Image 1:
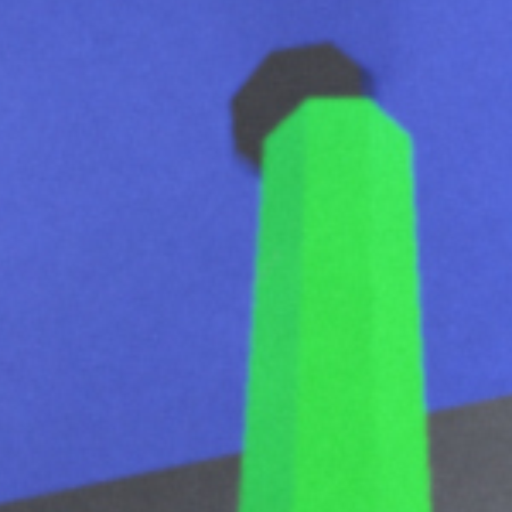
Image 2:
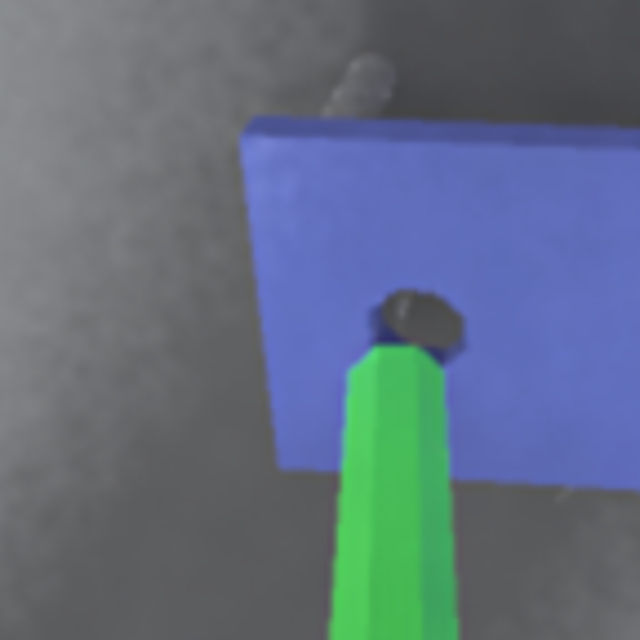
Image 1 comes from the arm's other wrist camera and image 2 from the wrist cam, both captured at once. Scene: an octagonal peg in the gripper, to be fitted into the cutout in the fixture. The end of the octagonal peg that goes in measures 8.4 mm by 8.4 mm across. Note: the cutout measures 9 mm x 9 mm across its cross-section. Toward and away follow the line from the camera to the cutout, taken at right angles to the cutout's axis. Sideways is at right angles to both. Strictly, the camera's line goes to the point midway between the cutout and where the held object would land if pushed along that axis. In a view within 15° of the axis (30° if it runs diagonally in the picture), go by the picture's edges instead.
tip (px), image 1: (337, 162)
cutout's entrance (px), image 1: (306, 118)
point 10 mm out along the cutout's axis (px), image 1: (343, 169)
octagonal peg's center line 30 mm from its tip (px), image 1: (335, 464)
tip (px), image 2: (396, 387)
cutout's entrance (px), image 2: (417, 332)
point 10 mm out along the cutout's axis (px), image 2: (392, 395)
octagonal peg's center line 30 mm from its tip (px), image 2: (395, 580)
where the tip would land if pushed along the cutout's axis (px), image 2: (418, 332)
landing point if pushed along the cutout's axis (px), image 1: (304, 118)
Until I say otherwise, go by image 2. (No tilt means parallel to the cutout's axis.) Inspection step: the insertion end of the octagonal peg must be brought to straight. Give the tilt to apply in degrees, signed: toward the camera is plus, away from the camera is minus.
12.8°
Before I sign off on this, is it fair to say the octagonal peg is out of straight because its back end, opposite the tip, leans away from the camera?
No
